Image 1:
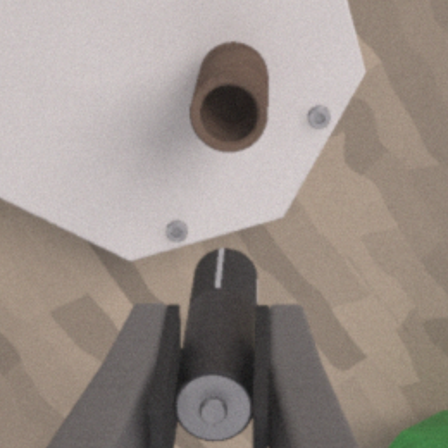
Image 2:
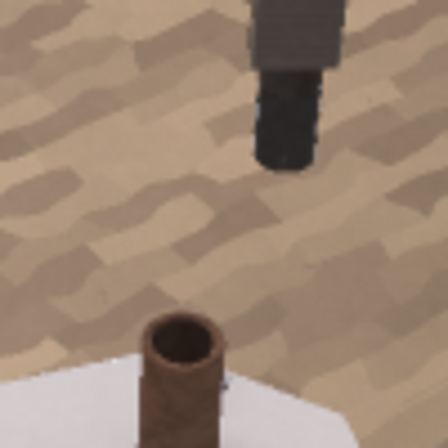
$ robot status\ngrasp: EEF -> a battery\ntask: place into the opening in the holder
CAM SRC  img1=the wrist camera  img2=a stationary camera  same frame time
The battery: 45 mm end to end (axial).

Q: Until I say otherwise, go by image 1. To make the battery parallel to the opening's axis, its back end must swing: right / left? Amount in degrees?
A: 0.0°
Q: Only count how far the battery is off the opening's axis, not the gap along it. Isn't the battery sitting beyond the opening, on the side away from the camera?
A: Yes
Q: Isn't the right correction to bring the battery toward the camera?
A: Yes
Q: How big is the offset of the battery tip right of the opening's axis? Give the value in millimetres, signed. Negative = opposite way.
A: 2.6
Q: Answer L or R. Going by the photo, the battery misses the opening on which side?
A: R
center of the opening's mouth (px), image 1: [228, 114]
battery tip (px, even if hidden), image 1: [225, 277]
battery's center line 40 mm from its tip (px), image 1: [214, 393]
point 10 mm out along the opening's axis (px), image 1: [226, 128]
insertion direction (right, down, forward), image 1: [0.01, -0.46, 0.89]
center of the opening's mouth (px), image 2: [183, 339]
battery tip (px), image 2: [284, 154]
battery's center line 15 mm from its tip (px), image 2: [289, 86]
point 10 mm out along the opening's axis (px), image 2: [185, 300]
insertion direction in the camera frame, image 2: [0.05, 0.77, 0.64]
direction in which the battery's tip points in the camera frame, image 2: [0.05, 0.77, 0.64]
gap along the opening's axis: 44.1 mm
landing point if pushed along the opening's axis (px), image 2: [268, 337]
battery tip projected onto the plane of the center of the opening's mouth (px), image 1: [233, 191]
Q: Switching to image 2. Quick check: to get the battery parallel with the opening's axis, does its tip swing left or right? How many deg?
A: 0.0°
